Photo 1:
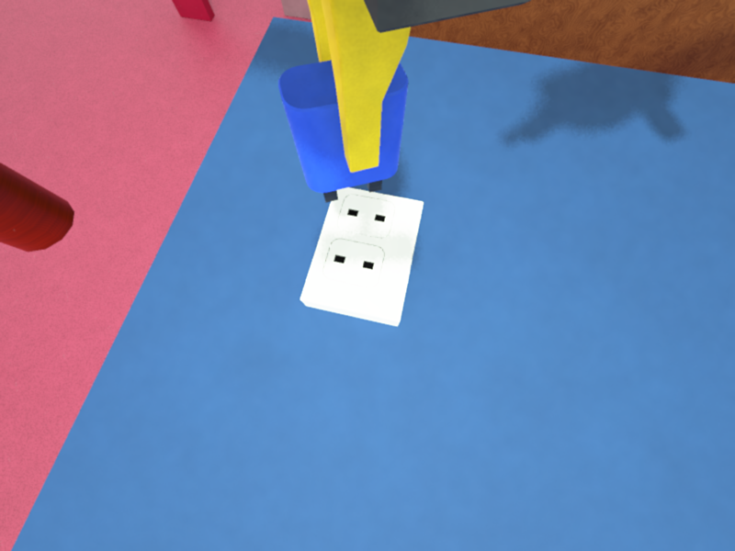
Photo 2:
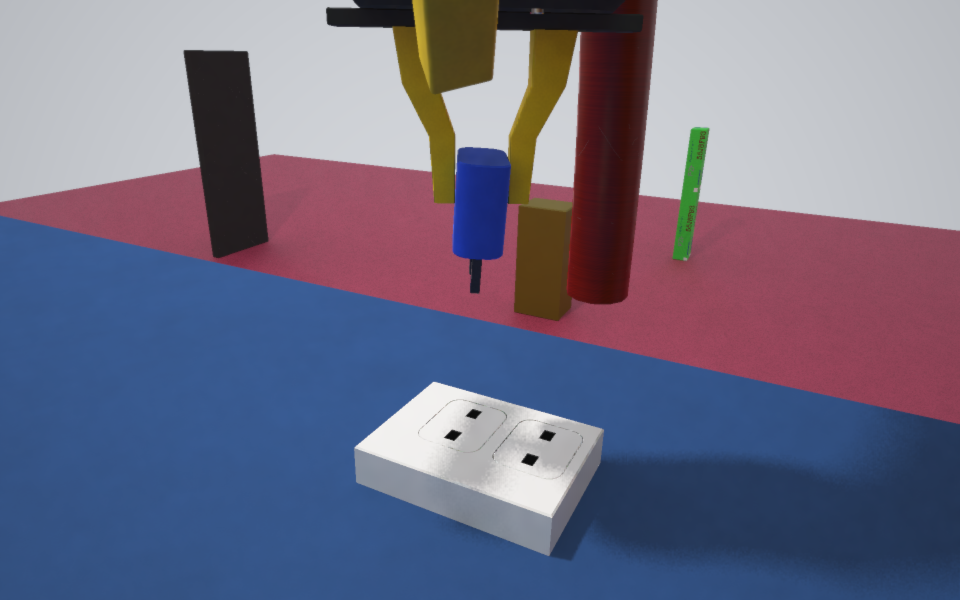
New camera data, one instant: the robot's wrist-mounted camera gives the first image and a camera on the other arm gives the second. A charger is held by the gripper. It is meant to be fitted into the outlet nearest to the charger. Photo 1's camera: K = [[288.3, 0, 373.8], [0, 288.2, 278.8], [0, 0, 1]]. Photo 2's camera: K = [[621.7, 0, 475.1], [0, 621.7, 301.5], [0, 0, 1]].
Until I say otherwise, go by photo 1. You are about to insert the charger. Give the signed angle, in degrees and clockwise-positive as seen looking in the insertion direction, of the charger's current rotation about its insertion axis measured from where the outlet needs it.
-29.2°
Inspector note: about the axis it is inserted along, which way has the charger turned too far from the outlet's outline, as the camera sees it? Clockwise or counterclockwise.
counterclockwise
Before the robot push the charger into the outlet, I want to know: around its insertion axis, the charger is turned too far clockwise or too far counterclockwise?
Too far counterclockwise
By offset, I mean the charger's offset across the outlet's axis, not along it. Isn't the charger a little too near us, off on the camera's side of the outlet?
No
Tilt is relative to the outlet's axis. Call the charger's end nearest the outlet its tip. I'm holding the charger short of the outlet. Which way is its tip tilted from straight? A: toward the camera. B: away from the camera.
A
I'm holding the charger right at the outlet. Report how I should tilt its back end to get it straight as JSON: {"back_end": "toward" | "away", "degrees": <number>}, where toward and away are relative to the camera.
{"back_end": "toward", "degrees": 3.1}
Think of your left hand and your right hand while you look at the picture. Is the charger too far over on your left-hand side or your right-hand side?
It's too far over on the right-hand side.
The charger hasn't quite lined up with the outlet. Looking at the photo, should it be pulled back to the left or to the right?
It should be pulled back to the left.
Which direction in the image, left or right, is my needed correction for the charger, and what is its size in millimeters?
Left, 5.4 mm
